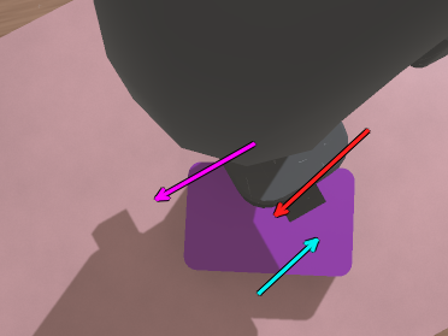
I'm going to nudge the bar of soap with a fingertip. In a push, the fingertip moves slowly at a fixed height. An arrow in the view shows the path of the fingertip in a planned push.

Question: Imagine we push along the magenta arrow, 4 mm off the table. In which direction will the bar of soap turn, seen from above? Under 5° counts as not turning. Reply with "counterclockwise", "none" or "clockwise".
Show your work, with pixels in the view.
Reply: The push goes from (253, 144) to (157, 198).
In the view, it goes mostly left.
The center of mass is at (269, 218).
The push's line passes above the center of mass.
Pushing left, above the center of mass, turns it counterclockwise.
Answer: counterclockwise
